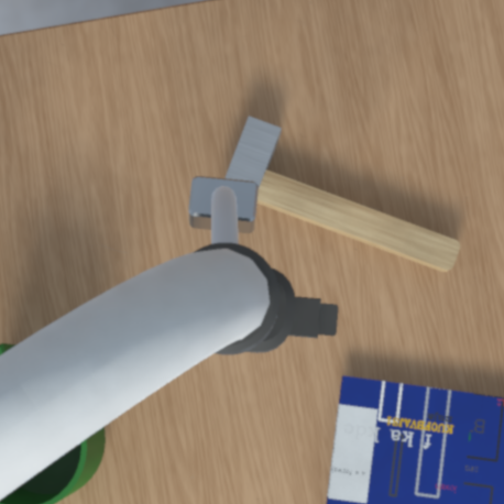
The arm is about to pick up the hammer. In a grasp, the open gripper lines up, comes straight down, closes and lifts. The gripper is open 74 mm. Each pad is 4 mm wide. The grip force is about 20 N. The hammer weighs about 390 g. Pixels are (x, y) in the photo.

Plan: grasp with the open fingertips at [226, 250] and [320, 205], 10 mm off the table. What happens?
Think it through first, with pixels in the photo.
Way in: a finger hits the hammer at [320, 201].
Answer: A finger hits the hammer on the way in.
